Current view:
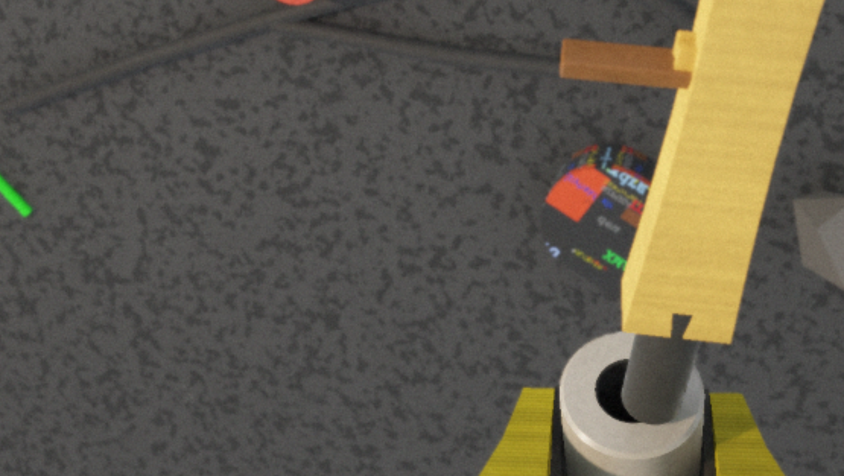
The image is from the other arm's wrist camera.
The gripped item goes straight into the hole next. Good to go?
Not yet. Swing the gripped item's tail end 8° left and 3° closer to the camera, pivoting on its tip. Shift the gripped item 1.7 mm left and 1.2 mm farther from the camera. Then push it straight in.
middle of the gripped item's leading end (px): [650, 399]
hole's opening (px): [631, 390]
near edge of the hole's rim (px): [631, 420]
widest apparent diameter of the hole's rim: 68 px
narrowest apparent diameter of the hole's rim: 59 px
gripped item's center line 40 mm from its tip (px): [742, 61]
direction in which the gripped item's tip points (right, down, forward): [-0.04, 0.75, 0.66]
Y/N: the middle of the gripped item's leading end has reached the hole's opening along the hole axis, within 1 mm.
yes
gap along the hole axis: 0.5 mm
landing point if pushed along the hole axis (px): [650, 402]
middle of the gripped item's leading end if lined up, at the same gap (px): [631, 387]
